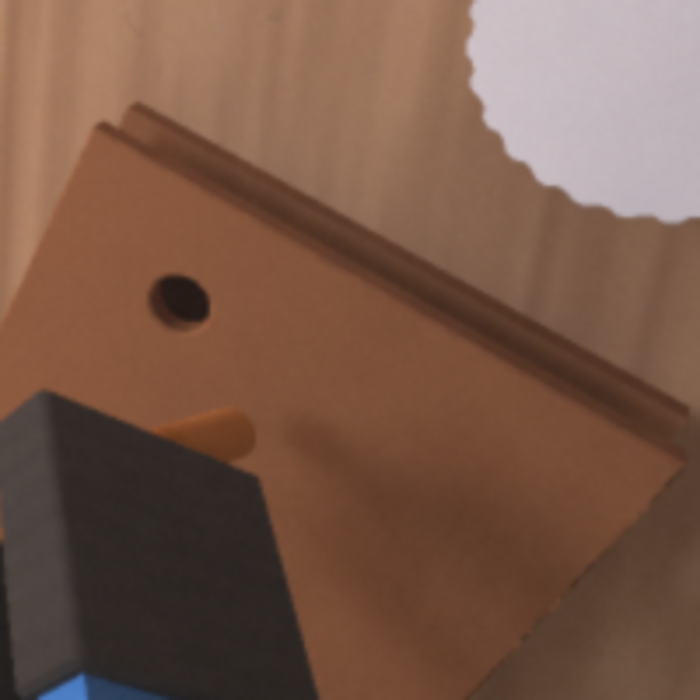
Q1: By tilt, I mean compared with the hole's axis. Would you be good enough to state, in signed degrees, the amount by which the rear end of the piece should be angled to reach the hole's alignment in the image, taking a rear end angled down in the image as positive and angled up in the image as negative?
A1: +11°
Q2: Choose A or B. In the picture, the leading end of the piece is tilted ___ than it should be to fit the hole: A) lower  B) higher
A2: A
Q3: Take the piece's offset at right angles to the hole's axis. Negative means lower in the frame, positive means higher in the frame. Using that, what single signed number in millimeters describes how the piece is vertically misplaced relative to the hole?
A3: -8.2 mm
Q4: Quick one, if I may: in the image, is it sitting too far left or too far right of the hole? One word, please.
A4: right
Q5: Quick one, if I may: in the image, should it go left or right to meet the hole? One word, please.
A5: left
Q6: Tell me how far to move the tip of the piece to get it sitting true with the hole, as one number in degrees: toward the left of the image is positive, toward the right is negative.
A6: 14°
